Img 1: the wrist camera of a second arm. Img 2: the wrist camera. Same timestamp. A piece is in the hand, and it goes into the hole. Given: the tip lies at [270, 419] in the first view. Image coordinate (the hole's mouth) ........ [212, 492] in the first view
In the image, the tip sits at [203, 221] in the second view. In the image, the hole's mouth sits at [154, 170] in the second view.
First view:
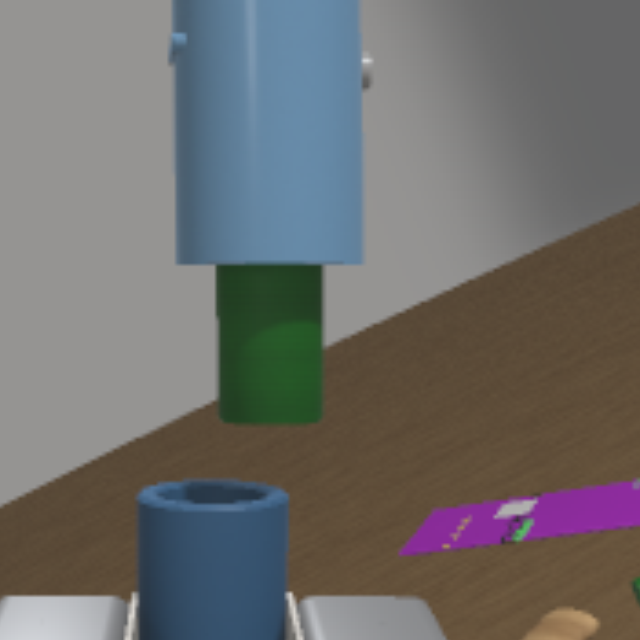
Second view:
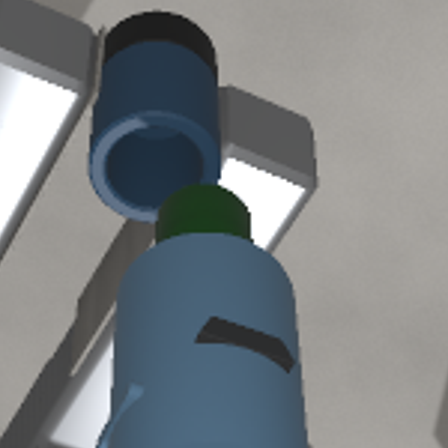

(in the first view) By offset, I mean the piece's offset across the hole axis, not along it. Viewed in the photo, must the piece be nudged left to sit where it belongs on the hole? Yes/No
Yes
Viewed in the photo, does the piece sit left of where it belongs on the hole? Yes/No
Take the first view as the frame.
No
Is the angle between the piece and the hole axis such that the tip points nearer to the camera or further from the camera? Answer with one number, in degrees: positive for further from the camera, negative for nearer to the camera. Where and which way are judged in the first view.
-1
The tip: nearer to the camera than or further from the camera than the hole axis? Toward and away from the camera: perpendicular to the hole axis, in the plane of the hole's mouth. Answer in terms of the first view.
further
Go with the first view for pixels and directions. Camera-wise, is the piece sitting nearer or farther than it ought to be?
farther
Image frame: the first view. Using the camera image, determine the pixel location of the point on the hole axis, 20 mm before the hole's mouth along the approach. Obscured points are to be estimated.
[212, 282]
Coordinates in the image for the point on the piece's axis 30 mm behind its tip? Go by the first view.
[268, 105]
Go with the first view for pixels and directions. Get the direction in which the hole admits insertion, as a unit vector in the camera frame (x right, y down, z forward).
[0.00, 0.96, 0.26]
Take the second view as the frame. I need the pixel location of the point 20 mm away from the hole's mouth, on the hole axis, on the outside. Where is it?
[152, 281]
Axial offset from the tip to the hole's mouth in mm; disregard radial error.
7 mm
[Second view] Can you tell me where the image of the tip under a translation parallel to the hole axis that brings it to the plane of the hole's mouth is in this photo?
[203, 184]
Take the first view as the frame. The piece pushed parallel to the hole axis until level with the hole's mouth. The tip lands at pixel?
[270, 491]
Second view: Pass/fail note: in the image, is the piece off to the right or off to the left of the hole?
Off to the right
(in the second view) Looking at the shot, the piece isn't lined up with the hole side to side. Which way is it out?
Right
